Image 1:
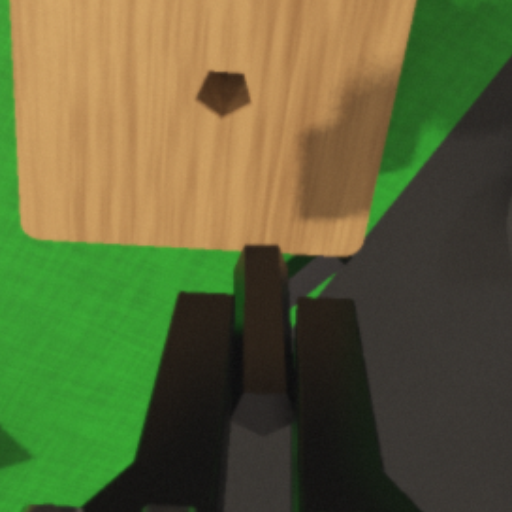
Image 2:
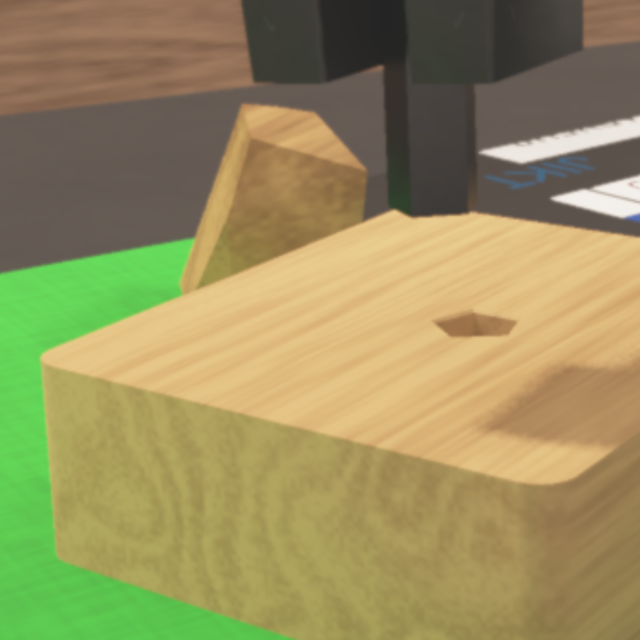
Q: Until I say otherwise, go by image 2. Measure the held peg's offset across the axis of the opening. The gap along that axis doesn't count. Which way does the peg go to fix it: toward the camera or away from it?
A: Away from the camera, 24 mm.
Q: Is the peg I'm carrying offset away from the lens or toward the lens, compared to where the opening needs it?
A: It's offset toward the lens.
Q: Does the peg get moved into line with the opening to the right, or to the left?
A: right
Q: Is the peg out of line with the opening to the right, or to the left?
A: left
